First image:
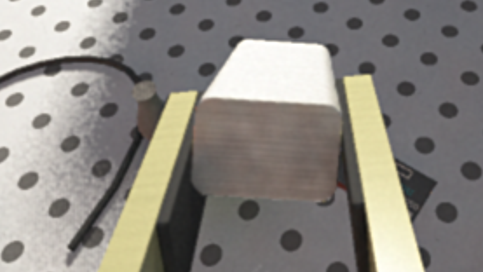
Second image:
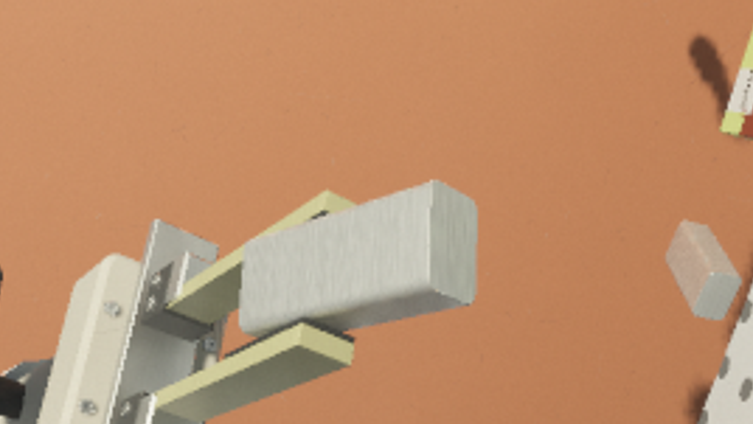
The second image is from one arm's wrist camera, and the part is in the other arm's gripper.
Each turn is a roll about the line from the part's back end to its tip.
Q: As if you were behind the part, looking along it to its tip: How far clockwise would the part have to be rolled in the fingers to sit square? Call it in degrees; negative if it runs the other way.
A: -9
